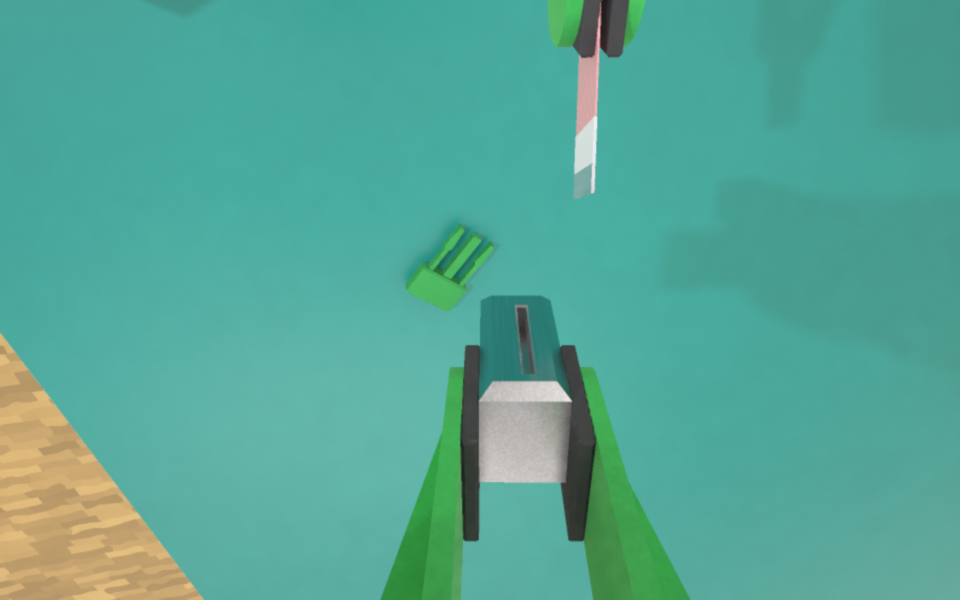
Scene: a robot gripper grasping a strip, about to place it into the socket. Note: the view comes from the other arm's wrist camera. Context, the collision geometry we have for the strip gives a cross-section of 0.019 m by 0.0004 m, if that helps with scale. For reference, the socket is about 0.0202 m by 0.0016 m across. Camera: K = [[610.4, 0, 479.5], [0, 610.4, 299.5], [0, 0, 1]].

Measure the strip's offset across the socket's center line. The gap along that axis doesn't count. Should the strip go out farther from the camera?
No
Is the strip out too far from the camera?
Yes
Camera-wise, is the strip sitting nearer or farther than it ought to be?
farther
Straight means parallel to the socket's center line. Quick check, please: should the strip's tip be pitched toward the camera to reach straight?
No
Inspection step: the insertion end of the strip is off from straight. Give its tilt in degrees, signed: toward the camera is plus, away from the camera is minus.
20°
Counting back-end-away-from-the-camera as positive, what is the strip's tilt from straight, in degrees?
20 degrees
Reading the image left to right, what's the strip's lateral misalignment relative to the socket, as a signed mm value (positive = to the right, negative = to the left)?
+7.6 mm
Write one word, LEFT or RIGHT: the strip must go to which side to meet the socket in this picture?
LEFT
